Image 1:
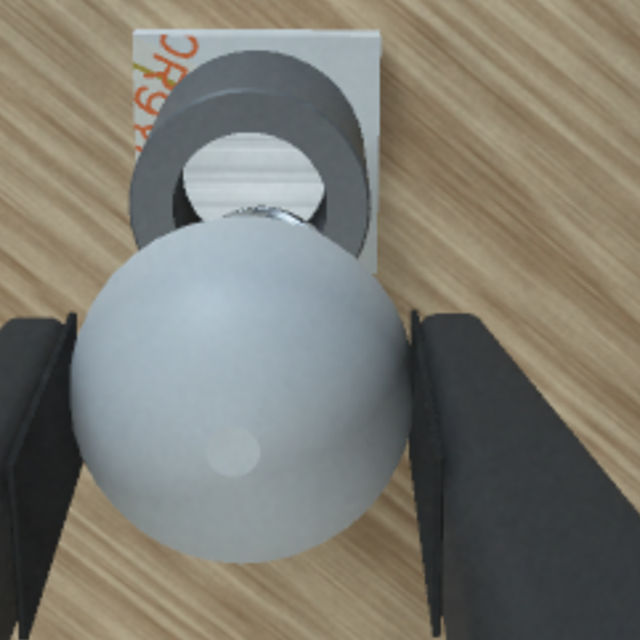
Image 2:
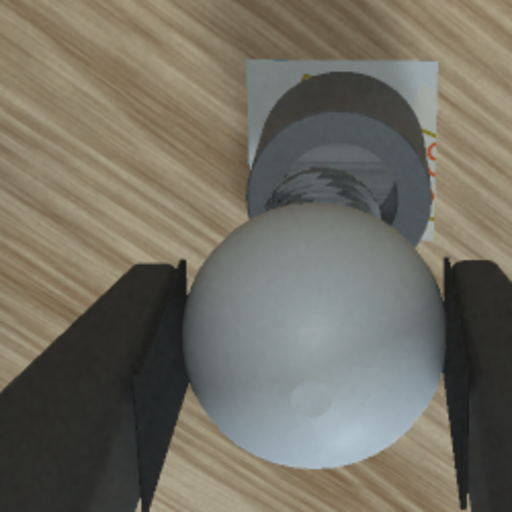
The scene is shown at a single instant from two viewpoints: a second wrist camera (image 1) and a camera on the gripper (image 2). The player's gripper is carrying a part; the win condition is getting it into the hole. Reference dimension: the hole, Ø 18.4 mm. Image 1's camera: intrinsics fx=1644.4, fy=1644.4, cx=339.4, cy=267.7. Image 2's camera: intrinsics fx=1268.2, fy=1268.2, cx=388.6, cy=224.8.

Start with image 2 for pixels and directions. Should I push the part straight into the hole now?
No. Shift the part 2 mm to the right and 3 mm further from the camera. Then push it straight in.
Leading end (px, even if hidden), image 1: x=261, y=278
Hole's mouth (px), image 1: x=249, y=208
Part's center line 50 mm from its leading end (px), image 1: x=233, y=447
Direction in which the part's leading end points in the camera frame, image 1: [0.00, -0.26, 0.96]
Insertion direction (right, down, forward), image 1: [-0.01, -0.29, 0.96]
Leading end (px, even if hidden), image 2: x=322, y=220
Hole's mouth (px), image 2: x=339, y=200
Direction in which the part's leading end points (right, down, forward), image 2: [-0.03, -0.37, 0.93]
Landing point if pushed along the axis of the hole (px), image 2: x=326, y=181
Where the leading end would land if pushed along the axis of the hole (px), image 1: x=266, y=232
